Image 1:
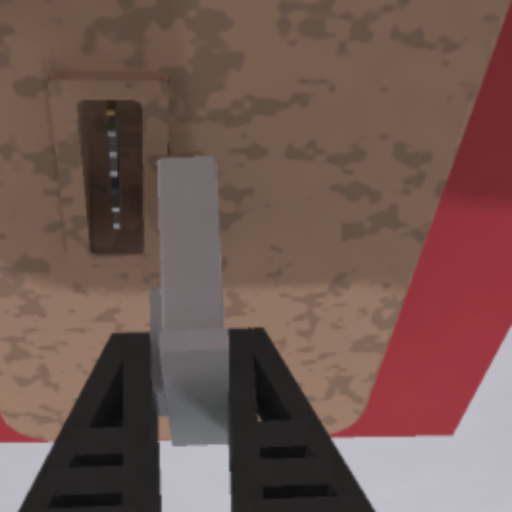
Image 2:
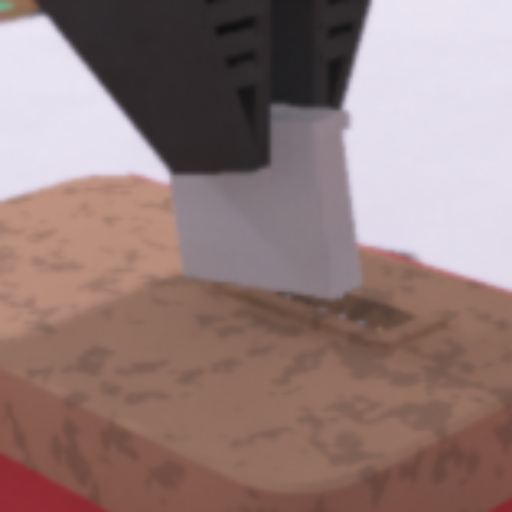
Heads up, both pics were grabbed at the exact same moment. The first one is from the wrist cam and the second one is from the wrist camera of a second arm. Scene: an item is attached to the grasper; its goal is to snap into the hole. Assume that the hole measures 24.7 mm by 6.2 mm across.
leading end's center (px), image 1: (189, 220)
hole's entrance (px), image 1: (113, 184)
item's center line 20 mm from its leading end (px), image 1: (197, 400)
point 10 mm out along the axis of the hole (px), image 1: (113, 262)
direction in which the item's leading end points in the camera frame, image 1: [-0.05, -0.93, 0.38]
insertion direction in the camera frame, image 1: [-0.05, -0.87, 0.49]
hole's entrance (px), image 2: (323, 296)
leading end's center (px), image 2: (270, 281)
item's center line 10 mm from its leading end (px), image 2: (259, 199)
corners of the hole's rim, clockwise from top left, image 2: (233, 278), (269, 265), (419, 316), (383, 332)
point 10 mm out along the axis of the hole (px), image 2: (321, 217)
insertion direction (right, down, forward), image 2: [0.04, 0.97, 0.25]
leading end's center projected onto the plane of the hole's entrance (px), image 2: (271, 314)
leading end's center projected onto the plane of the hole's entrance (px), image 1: (188, 190)
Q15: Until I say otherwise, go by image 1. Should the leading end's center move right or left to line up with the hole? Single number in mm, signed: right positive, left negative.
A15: -8
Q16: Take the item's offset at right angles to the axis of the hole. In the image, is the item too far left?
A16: No
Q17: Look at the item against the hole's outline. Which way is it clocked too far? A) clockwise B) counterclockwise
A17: B
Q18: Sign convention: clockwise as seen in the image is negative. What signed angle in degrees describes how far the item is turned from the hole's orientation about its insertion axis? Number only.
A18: 3.3
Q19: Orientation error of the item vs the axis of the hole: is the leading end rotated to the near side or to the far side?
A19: near side
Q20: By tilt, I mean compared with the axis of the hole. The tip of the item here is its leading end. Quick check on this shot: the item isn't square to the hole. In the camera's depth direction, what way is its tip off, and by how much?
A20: Toward the camera, 7.3°
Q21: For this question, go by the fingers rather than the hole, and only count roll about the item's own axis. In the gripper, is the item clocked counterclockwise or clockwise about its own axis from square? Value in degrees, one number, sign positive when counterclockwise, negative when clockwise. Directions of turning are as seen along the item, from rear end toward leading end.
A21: 0.0
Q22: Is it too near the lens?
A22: No
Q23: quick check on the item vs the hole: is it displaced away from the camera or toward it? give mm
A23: away from the camera, 1 mm
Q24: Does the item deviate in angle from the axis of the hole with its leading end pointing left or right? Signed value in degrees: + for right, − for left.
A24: -0.7
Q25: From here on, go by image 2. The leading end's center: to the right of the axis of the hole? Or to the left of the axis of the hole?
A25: left
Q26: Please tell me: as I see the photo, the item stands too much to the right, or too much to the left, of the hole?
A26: Too much to the left
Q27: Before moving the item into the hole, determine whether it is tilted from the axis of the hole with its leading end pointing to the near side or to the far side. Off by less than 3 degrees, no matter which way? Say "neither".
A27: near side
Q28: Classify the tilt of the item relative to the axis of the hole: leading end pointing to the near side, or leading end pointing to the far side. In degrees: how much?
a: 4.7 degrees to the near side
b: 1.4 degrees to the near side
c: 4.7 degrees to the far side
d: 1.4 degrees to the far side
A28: a
